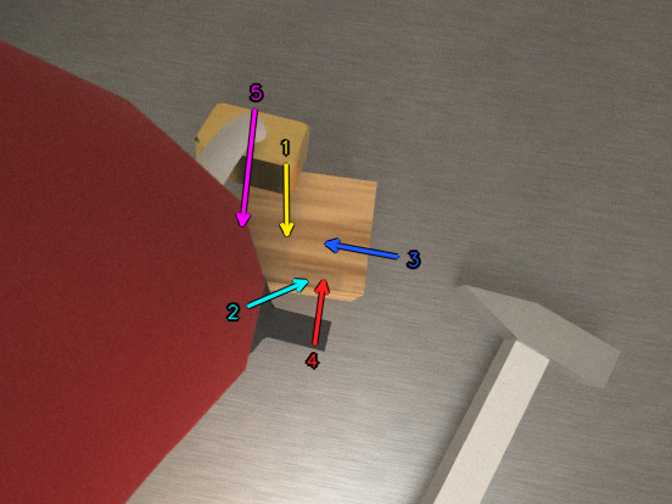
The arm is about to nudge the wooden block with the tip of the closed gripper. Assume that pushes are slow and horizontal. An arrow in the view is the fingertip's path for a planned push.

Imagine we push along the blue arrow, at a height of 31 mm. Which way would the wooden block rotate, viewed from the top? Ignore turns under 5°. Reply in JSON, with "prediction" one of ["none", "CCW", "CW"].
{"prediction": "none"}
